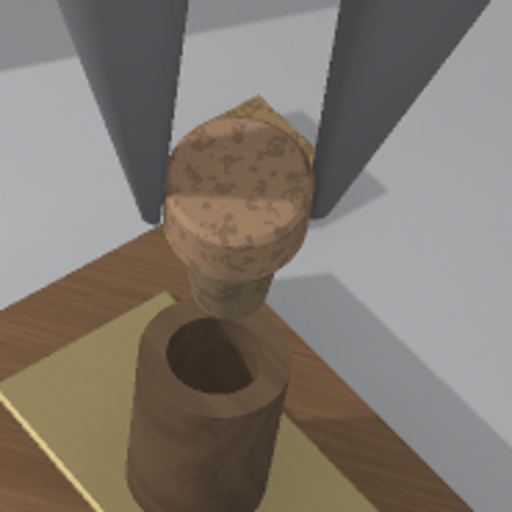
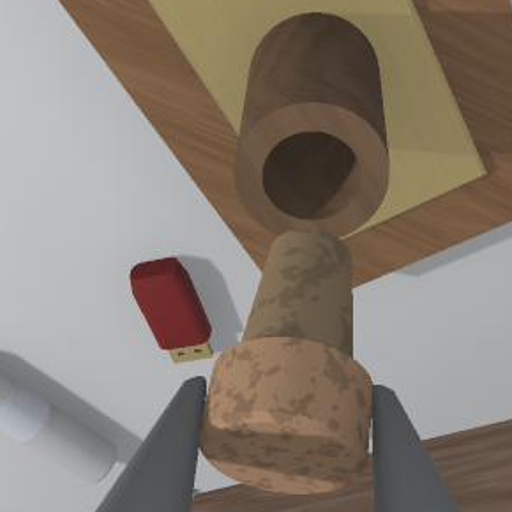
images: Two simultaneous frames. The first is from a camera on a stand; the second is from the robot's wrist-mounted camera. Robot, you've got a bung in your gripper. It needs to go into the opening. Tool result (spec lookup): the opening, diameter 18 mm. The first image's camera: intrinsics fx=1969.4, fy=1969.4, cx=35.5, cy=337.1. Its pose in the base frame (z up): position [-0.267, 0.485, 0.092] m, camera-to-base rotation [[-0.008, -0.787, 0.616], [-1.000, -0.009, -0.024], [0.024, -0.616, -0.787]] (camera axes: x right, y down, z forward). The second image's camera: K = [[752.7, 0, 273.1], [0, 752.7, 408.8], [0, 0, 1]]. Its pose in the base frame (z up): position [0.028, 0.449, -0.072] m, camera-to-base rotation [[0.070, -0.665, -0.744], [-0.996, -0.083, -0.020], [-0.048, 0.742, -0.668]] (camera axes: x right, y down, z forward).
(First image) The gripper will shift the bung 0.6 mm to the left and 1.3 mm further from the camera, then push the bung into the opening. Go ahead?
Not yet. Tilt the bung's back end 13 degrees further from the camera, pivoting on its tip. Then make that move, and slide it straight in.
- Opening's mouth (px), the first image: [214, 355]
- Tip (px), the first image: [229, 285]
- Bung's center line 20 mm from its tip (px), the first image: [234, 230]
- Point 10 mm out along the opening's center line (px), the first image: [220, 321]
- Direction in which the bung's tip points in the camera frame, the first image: [0.05, 0.43, 0.90]
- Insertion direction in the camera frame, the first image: [-0.02, 0.62, 0.79]
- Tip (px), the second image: [310, 258]
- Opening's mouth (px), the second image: [311, 177]
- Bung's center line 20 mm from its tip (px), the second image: [295, 359]
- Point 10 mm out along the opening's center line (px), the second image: [310, 208]
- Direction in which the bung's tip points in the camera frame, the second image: [0.14, -0.86, 0.49]
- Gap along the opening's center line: 22.0 mm
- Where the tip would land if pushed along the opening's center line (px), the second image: [312, 185]
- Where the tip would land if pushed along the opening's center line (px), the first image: [217, 361]

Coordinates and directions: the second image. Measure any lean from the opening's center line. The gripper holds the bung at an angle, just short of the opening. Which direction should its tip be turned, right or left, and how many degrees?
Left, 5 degrees

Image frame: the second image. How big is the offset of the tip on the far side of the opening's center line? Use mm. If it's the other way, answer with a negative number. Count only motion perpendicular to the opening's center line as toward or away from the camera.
1.5

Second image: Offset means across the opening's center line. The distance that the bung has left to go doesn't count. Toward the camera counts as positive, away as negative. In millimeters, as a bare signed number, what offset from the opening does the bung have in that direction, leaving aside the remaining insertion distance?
-1.5
